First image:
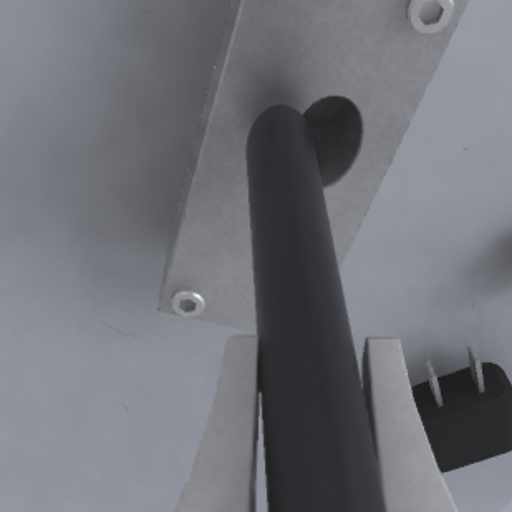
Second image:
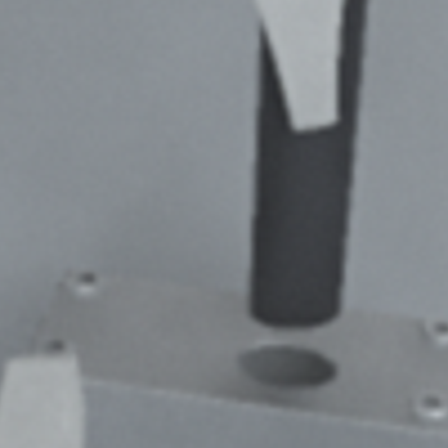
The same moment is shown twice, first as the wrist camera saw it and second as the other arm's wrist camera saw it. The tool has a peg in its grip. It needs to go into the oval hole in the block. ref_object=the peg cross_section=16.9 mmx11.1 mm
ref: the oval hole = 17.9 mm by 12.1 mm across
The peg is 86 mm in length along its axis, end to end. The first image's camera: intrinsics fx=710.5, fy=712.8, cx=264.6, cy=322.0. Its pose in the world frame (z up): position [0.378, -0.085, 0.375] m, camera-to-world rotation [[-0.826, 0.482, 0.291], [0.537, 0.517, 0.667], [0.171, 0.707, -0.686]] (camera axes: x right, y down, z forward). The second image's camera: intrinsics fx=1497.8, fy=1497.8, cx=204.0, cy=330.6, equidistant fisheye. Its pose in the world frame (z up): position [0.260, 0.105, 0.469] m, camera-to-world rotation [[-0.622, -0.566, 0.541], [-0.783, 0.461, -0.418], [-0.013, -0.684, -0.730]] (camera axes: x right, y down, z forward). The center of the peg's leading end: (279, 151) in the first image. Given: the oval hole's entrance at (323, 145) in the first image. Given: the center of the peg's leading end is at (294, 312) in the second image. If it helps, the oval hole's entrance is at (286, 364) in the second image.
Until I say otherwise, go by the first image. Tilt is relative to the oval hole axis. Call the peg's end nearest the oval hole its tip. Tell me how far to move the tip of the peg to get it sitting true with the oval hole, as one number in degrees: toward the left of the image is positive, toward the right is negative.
-3°
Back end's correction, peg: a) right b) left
b
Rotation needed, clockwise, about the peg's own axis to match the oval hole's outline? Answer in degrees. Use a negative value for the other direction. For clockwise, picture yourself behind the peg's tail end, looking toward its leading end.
18
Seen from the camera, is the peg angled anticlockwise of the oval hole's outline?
Yes
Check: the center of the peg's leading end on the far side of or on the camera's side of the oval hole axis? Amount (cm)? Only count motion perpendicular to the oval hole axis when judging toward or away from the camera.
camera's side, 0.3 cm
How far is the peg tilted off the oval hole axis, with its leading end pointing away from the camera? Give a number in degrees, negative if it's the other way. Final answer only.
-1
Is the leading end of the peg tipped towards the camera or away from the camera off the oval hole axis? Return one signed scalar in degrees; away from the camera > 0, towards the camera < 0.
-1
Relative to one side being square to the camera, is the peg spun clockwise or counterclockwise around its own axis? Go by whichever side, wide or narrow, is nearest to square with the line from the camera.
clockwise
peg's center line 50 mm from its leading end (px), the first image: (309, 381)
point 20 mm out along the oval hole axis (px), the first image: (332, 212)
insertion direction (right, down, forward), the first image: [0.00, -0.68, 0.73]
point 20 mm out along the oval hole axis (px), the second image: (293, 271)
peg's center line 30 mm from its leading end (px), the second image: (304, 171)
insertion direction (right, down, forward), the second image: [-0.02, 0.80, 0.60]
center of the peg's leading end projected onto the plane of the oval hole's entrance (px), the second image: (292, 338)
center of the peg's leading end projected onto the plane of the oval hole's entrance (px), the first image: (279, 134)
